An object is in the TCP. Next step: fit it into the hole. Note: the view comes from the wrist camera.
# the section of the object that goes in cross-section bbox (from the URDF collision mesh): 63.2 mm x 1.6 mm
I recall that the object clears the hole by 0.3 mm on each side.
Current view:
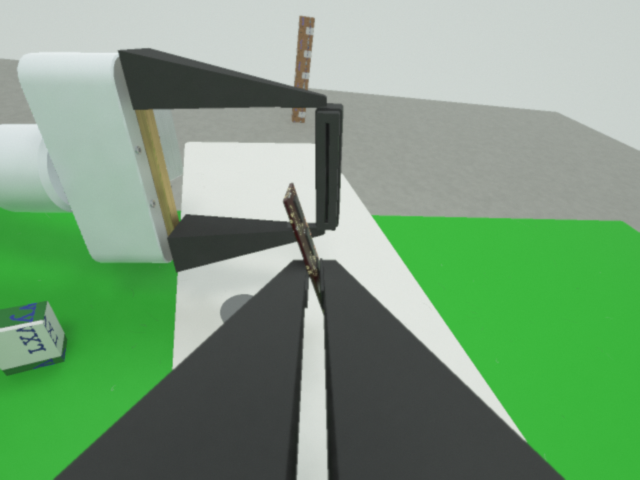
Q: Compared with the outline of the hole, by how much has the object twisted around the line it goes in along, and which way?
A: Anticlockwise, 18°.
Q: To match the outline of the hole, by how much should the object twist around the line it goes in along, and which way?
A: Clockwise, 18°.
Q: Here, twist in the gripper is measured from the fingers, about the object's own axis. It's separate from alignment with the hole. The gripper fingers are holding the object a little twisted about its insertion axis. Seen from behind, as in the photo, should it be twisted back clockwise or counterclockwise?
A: Clockwise
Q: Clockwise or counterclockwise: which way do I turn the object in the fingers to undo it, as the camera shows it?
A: clockwise
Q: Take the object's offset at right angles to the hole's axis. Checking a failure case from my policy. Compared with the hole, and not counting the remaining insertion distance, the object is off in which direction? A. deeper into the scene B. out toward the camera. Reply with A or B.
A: A
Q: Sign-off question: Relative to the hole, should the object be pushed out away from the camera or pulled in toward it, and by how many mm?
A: In toward the camera, 8.2 mm
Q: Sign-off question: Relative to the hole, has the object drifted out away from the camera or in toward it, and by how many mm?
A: Out away from the camera, 8.2 mm
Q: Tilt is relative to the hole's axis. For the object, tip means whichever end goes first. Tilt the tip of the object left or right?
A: Right
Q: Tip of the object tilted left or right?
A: Left
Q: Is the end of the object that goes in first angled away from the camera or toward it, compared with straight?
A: away
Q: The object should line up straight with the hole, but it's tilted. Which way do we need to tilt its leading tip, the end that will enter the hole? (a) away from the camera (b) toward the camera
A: b
